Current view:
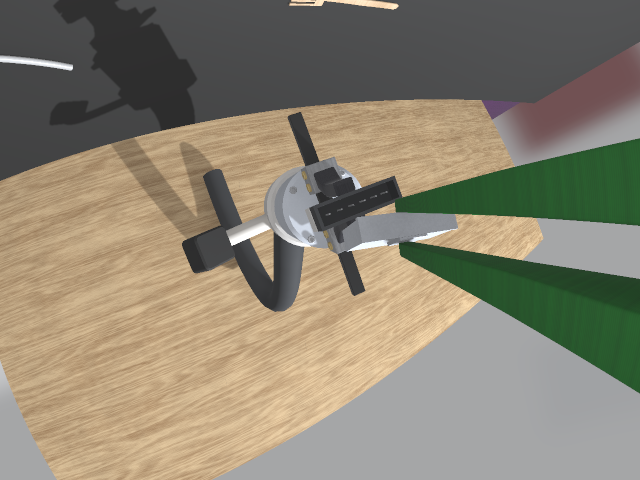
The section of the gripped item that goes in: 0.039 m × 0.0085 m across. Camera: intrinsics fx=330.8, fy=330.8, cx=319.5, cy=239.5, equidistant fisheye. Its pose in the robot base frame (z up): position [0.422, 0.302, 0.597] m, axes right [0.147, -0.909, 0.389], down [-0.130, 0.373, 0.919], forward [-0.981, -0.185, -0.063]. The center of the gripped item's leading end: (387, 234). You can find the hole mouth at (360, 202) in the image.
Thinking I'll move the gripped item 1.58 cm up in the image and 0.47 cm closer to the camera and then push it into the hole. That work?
Not yet. Swing the gripped item's rear end 11° down in the image and 2° closer to the camera, pivoting on its leading end. Roll it 14° counterclockwise, as seen from its rear end. Then make that move, and push it straight in.

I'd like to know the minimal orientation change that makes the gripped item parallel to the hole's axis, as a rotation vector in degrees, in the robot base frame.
[-1, -10, 5]

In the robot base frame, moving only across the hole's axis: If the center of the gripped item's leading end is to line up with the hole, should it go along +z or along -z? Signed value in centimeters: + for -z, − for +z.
1.63

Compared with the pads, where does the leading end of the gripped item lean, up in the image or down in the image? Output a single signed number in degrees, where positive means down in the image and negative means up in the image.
15

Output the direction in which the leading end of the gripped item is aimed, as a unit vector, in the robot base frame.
[-1.00, 0.08, 0.03]
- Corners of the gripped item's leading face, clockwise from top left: (342, 231), (424, 219), (428, 238), (345, 251)
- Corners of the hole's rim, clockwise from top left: (317, 208), (392, 179), (399, 197), (324, 226)
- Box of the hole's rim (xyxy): [317, 179, 399, 226]
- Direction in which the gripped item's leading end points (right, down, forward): [-0.21, 0.18, 0.96]
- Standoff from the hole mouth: 1.52 cm
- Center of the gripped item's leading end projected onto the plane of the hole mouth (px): (374, 234)
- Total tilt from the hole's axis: 11°
